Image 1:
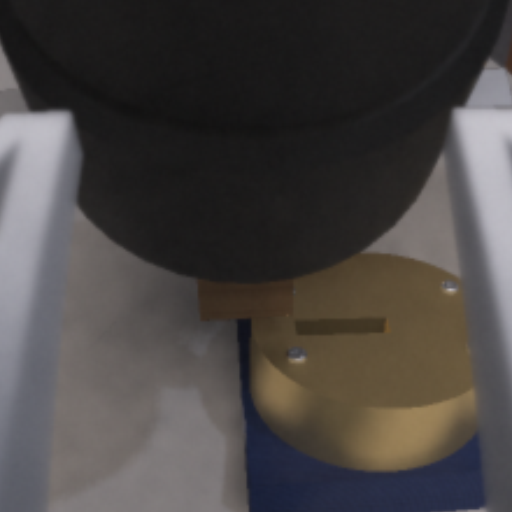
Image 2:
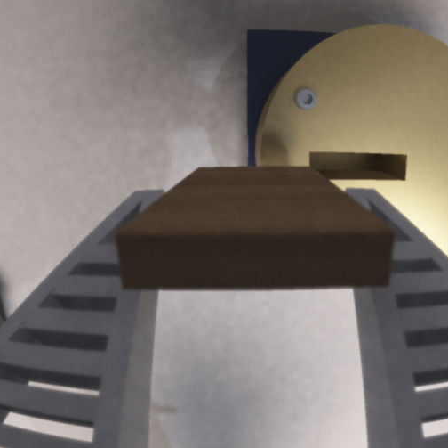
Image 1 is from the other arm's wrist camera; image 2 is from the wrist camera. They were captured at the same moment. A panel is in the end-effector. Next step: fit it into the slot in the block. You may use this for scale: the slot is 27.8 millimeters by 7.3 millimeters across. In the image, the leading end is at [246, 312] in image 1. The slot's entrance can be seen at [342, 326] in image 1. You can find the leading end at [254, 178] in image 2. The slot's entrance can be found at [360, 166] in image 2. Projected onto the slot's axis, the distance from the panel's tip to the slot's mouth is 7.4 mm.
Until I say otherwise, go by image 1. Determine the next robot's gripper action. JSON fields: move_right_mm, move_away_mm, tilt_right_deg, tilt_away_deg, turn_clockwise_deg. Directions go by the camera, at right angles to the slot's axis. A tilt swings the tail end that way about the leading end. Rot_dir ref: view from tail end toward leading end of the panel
{"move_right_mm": 27.8, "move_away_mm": 6.1, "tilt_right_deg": 3, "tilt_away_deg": 0, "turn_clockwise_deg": 0}
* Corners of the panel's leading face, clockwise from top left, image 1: [199, 309], [291, 303], [293, 316], [200, 321]
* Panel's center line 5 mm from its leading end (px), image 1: [245, 298]
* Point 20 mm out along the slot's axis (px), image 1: [348, 270]
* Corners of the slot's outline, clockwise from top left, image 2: [309, 151], [407, 154], [405, 180], [308, 179]
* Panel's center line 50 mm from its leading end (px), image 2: [255, 245]
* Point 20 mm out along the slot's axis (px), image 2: [389, 177]
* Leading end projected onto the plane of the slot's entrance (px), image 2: [253, 174]
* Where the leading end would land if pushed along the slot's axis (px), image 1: [245, 333]
